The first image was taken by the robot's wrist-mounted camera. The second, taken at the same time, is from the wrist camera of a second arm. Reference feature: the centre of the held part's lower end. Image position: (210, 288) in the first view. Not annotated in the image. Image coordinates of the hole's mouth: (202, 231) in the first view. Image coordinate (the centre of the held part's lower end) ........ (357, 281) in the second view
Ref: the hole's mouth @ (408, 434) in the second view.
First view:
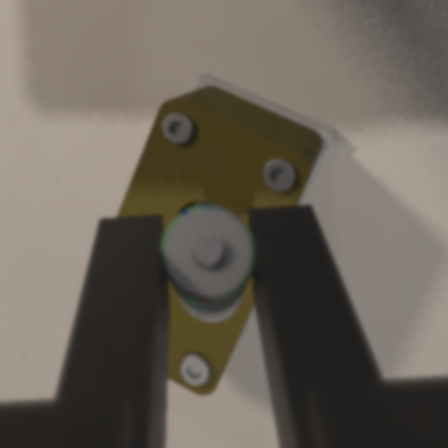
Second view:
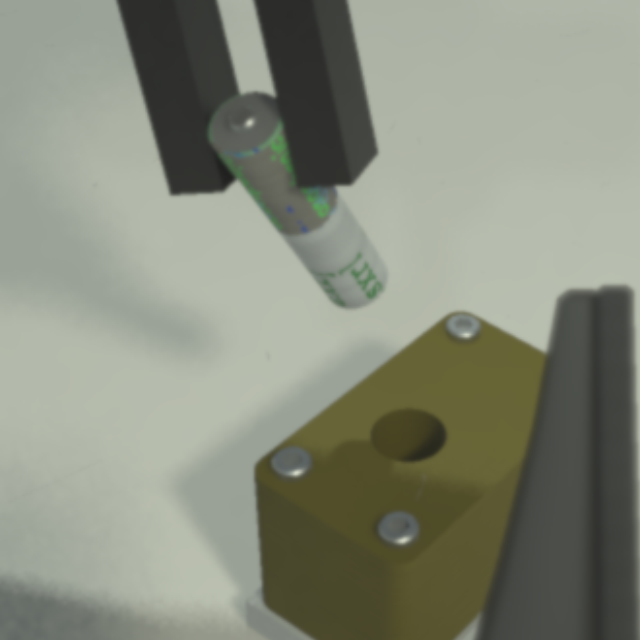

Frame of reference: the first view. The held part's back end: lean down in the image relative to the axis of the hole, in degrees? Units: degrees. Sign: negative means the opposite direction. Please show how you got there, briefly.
Tip at (210, 288)
30 mm back along its center line: (209, 266)
If it were straight, that would be at (156, 371)
The difference has a component of 99.5 px up in the image
At about 7.75 px/mm, that's 99.5 / 7.75 = 12.8 mm
Its back end leans asin(12.8 / 30) = 25° that way, so its tip points down in the image
=> -25
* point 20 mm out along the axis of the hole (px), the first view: (176, 261)
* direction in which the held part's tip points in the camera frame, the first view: [0.05, 0.39, 0.92]
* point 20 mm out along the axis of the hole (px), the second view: (411, 348)
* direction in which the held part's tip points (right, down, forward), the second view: [0.17, 0.47, 0.86]
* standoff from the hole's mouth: 31.8 mm
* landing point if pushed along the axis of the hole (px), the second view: (357, 424)
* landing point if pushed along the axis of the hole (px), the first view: (245, 234)

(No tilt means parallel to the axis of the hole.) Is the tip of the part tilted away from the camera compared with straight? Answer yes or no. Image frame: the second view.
yes
